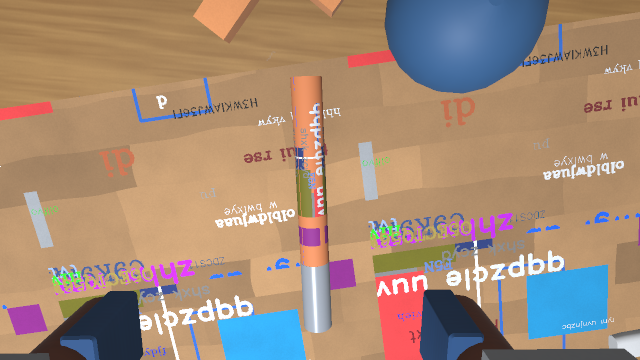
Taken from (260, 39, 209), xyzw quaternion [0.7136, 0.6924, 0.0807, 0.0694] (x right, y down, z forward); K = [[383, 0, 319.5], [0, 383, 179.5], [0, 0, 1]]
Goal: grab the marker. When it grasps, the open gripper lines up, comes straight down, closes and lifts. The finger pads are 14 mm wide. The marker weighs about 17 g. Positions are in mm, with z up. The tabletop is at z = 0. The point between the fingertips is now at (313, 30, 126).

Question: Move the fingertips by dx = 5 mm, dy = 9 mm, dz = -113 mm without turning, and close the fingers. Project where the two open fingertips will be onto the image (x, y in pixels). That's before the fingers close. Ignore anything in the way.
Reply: (252, 208) and (378, 208)

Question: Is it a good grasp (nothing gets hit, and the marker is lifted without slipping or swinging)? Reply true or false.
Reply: false

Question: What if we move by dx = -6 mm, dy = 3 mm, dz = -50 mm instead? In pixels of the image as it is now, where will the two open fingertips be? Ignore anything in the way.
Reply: (208, 227) and (392, 227)

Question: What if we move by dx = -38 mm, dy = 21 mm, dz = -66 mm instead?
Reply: (258, 135) and (430, 136)

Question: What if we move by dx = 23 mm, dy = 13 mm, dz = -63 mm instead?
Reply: (246, 285) and (408, 284)

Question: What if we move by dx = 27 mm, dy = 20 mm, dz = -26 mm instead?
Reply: (249, 351) and (457, 349)

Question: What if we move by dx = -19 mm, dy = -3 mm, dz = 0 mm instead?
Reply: (115, 250) and (408, 250)

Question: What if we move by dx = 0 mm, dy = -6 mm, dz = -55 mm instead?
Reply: (187, 240) and (364, 240)
